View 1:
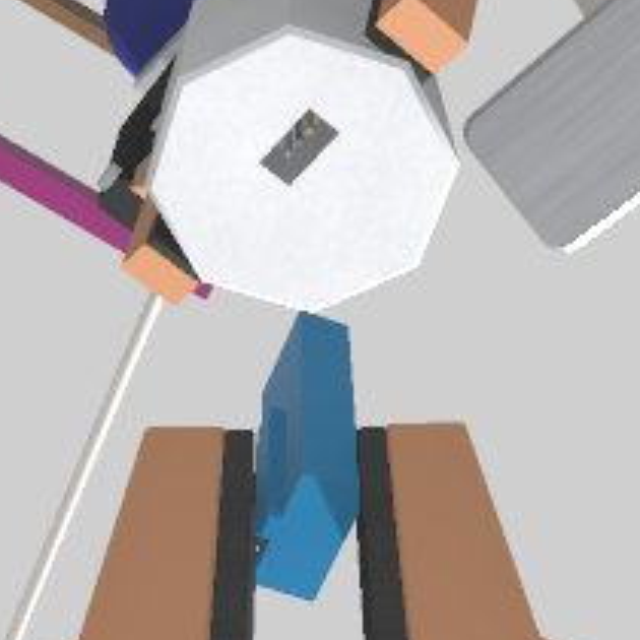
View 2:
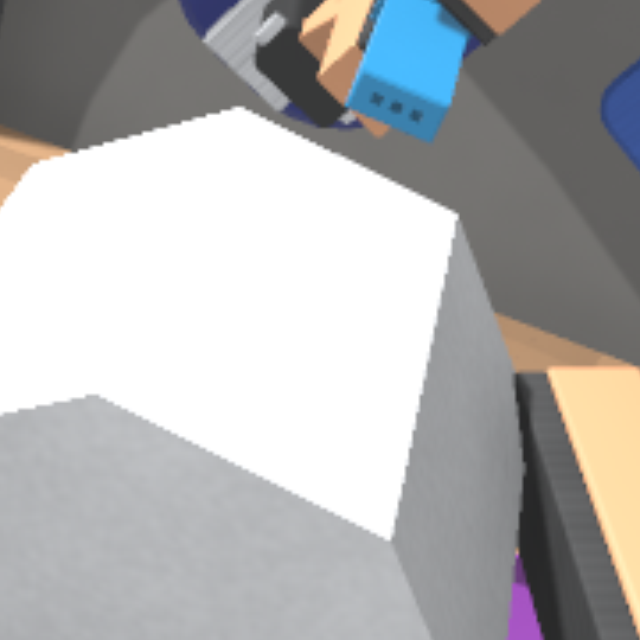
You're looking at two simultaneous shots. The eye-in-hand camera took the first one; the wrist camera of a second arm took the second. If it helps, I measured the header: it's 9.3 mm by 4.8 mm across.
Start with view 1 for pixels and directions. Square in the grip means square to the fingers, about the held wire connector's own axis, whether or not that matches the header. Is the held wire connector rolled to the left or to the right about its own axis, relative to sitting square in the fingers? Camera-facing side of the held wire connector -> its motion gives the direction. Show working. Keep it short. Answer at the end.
Across its leading end, its midline runs from (281,349) to (328,365)
Square in the fingers, that would run from (279,357) to (330,356)
So it's rolled about 22° to the right
=> Right
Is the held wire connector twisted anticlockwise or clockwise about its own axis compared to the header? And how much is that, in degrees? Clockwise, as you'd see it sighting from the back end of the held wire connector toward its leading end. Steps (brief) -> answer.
Across its leading end, its midline runs from (281,349) to (328,365)
Matched to the header, that would run from (285,342) to (324,371)
So it's rolled about 19° anticlockwise
=> 19° anticlockwise
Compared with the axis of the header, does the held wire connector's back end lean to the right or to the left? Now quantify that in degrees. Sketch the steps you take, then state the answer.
Leading end at (305,357)
20 mm back along its center line: (307,498)
If it were straight, that would be at (307,498)
The difference has a component of 0.0 px to the left
At about 13.38 px/mm, that's 0.0 / 13.38 = 0.0 mm
Its back end leans asin(0.0 / 20) = 0° that way
=> 0°
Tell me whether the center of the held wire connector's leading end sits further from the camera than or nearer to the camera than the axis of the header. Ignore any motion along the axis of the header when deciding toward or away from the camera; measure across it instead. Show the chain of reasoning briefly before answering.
View 1: leading end at (305,357), header at (299,147)
View 2: leading end at (396,107), header at (279,403)
Let g be the gap along the axis, d the offset away from view 1's camera, and s the offset to the right in view 1
s ≈ 0.3 mm
In view 1 it looks 18.3 mm out along the axis: 0.39 g + 0.92 d = 18.3
In view 2 it looks 29.8 mm out along the axis: 0.6 g + 0.38 d + 0.71 s = 29.8
Solving: g = 50.2 mm, d = -1.4 mm
=> Nearer
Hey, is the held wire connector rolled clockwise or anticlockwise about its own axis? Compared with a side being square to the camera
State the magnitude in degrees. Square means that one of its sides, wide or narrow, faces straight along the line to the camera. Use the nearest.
22° clockwise
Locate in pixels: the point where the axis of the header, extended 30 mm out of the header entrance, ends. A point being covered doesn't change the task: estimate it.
(300,263)
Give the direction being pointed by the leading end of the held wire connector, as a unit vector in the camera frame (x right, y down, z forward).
[-0.01, -0.43, 0.90]
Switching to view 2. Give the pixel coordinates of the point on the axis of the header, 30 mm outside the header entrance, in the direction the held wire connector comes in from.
(347,198)
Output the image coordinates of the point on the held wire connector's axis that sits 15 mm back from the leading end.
(415,46)
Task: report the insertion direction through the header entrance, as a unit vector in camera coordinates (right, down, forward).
[-0.24, 0.43, -0.87]
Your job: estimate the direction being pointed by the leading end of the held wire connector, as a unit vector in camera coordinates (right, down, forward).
[-0.24, 0.43, -0.87]
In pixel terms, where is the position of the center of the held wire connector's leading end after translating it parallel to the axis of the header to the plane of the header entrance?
(300,417)
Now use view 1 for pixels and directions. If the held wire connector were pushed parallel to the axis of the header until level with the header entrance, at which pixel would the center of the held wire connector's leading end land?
(301,134)
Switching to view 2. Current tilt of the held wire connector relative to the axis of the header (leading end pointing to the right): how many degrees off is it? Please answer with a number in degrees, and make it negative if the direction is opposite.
0
